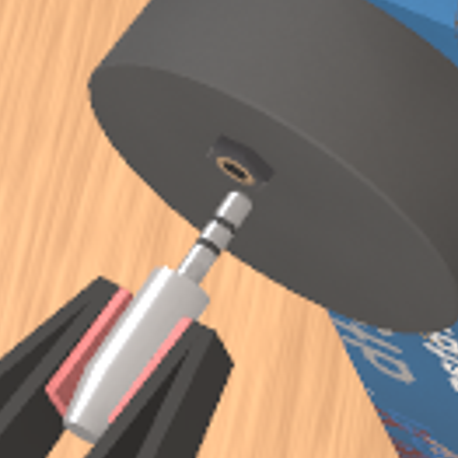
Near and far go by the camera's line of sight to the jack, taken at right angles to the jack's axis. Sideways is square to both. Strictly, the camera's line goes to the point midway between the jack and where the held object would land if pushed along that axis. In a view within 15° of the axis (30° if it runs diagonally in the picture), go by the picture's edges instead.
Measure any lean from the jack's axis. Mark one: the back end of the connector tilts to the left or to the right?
right
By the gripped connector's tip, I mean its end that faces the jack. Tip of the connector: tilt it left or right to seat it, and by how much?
Right by 2.2°
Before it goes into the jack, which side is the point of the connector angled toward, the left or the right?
It's angled toward the left.
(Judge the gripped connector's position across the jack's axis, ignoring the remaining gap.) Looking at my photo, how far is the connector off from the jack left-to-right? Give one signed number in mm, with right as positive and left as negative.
+2.8 mm
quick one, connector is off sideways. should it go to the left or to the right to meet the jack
to the left
